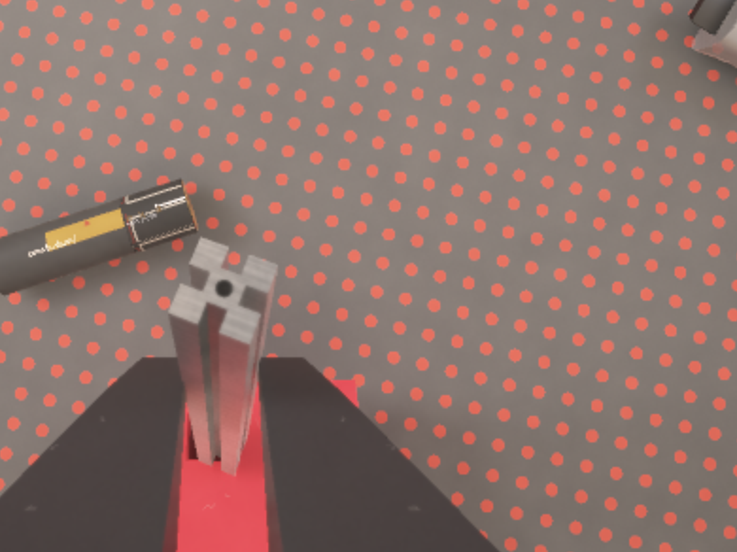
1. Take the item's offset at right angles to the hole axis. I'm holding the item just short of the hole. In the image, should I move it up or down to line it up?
up
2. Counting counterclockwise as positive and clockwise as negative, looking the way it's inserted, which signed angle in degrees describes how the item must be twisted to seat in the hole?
21°
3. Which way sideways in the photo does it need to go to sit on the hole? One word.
left
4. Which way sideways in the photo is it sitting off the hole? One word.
right
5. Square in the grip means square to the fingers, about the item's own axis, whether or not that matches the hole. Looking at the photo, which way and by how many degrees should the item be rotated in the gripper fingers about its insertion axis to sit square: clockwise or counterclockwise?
counterclockwise, 21°
